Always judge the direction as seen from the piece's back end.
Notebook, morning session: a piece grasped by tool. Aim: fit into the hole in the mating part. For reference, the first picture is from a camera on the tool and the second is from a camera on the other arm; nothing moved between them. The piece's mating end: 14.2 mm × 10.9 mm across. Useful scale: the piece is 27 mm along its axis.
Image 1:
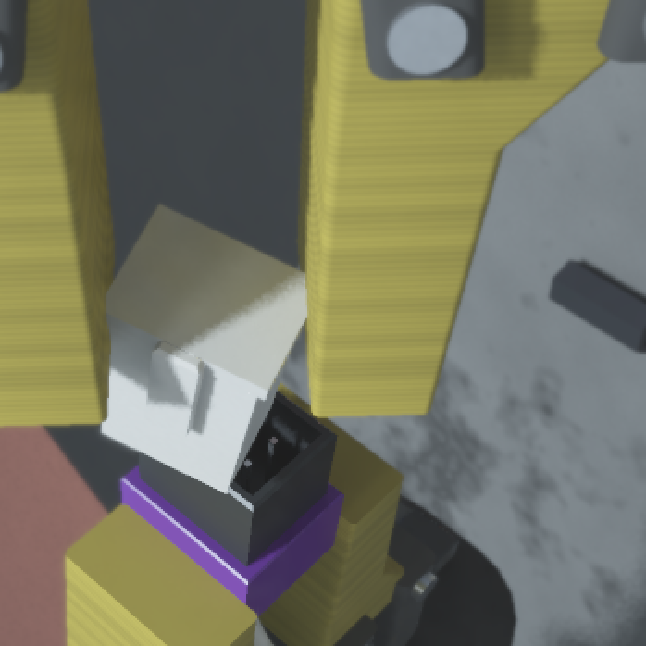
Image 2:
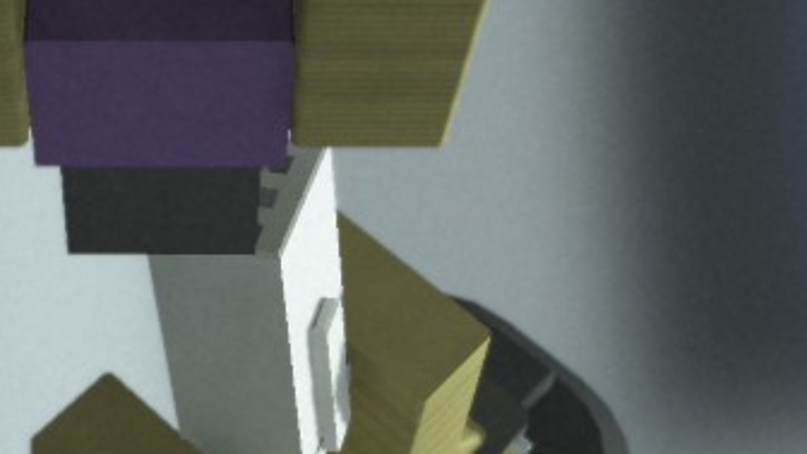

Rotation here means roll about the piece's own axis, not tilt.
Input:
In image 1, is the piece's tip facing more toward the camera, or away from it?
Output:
Away
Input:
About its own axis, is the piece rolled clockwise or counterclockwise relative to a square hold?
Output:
Clockwise
